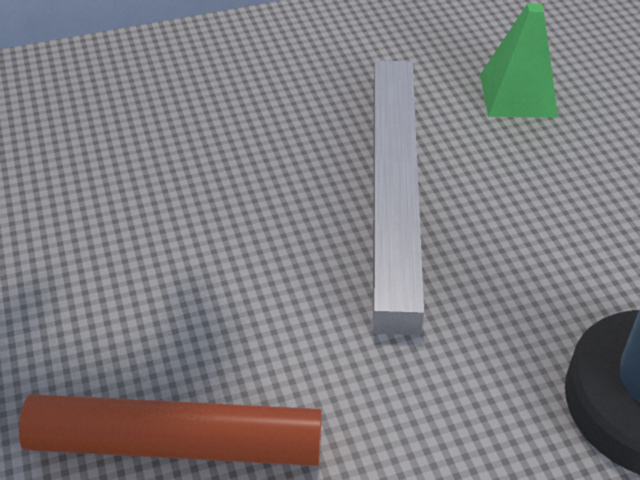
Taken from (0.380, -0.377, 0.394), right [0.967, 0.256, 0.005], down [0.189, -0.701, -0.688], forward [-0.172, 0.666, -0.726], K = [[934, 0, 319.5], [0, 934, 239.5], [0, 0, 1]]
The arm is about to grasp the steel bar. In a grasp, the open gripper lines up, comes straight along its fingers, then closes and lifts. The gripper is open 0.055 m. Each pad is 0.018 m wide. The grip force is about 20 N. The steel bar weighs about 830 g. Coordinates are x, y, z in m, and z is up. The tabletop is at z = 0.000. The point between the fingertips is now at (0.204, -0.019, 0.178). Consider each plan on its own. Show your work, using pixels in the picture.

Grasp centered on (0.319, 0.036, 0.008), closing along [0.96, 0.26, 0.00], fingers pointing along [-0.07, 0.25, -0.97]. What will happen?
Open fingertips: (349, 180) and (440, 180)
Their height above the table: 0.008 m
Way in: clear.
The fingers overlap it by 0.014 m from their tips.
Width at the pads: 0.025 m
Once gripped, the pads press on it head-on.
Weight: about 830 g
Center of mass: (395, 181)
The pads can hold that.
Answer: It's held firmly, and lifts cleanly.

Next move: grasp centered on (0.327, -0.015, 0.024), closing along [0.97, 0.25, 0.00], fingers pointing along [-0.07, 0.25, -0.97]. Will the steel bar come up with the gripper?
Open fingertips: (341, 223) and (440, 223)
Their height above the table: 0.024 m
Way in: clear.
Between the pads: nothing. They close 0.002 m short of it.
Answer: No.

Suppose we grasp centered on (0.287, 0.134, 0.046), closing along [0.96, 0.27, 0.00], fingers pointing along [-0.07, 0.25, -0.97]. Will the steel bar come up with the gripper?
Open fingertips: (338, 31) and (422, 30)
Their height above the table: 0.046 m
Way in: clear.
Between the pads: nothing. They close 0.025 m short of it.
Answer: No
